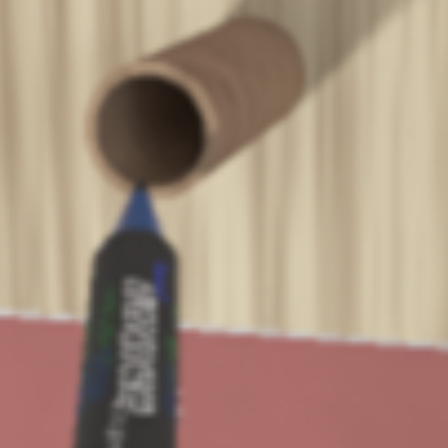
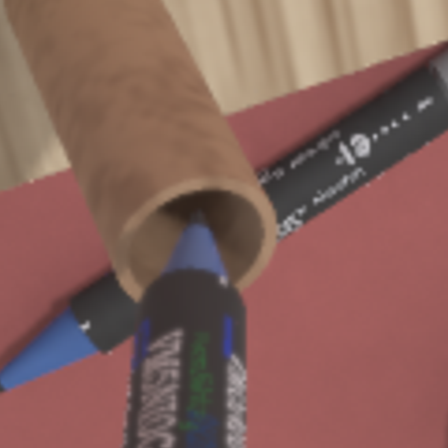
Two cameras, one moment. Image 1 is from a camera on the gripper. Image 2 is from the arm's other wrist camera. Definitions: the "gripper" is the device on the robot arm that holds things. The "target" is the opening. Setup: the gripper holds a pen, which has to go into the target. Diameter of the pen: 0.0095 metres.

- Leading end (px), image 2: (197, 215)
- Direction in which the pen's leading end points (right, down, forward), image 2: [-0.01, -0.48, 0.88]
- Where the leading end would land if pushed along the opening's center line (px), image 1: (146, 178)

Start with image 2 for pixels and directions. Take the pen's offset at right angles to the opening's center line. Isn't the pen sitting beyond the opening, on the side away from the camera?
No

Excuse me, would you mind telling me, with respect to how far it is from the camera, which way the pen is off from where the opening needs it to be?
Too near the camera
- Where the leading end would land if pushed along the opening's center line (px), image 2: (191, 201)
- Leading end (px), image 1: (140, 182)

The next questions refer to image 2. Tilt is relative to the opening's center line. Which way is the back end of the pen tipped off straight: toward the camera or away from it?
The back end is tipped toward the camera.

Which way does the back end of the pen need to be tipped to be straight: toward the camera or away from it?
The back end needs to be tipped away from the camera.

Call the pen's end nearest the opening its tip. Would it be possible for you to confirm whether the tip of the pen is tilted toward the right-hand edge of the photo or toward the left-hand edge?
It is tilted toward the right-hand edge.
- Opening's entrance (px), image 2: (197, 246)
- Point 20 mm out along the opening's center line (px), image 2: (260, 380)
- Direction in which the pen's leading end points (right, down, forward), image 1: [-0.01, -0.48, 0.88]
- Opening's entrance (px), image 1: (150, 131)
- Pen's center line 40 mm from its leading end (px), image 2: (184, 443)
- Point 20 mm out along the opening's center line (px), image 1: (94, 164)
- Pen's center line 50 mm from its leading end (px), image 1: (126, 431)
